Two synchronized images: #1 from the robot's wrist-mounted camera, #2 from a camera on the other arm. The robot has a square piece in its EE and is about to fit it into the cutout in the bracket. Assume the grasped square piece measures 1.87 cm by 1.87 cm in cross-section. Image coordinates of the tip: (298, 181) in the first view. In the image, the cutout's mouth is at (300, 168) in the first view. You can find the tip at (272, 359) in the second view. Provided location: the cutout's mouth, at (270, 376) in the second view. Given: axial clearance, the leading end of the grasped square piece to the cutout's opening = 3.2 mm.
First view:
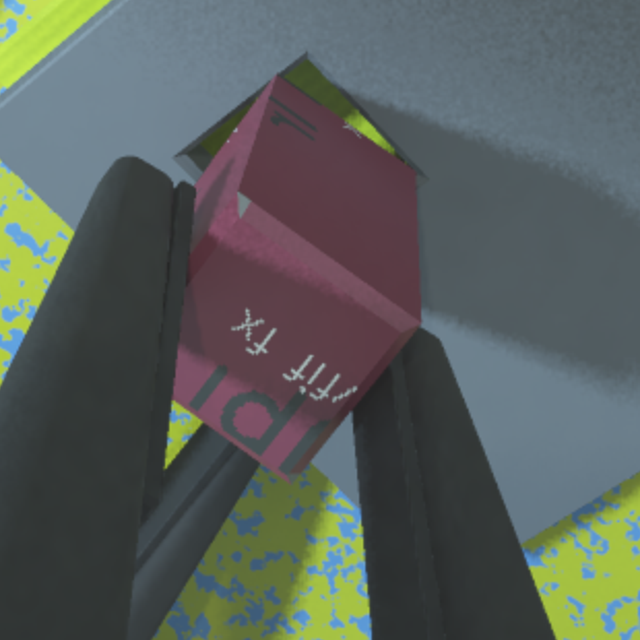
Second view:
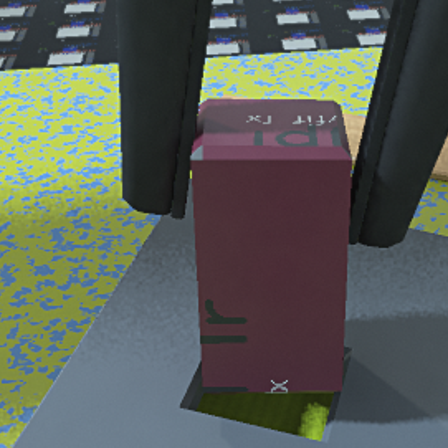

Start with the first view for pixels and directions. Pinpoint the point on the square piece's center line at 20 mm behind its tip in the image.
(281, 262)
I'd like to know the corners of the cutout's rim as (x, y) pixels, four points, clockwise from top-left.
(184, 158), (307, 61), (417, 178), (293, 269)
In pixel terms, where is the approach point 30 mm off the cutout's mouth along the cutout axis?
(281, 339)
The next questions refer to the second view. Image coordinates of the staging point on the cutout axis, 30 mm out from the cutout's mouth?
(295, 200)
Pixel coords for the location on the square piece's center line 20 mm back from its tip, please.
(271, 234)
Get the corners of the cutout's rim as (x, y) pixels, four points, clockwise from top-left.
(225, 323), (345, 351), (321, 436), (187, 404)
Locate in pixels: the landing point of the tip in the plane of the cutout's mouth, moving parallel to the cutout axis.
(269, 375)
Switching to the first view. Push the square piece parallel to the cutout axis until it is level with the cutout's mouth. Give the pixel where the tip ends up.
(299, 167)
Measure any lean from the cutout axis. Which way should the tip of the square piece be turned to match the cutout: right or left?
Left
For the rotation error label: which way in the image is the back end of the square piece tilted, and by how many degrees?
Left, 2°
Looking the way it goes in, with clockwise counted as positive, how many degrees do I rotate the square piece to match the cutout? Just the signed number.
+14
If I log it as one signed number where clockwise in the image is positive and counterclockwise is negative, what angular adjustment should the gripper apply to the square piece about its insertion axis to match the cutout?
14°
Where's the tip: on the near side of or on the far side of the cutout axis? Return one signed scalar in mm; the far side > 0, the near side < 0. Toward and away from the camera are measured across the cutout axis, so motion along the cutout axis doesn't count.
-0.2
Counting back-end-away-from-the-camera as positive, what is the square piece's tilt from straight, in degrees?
-9 degrees
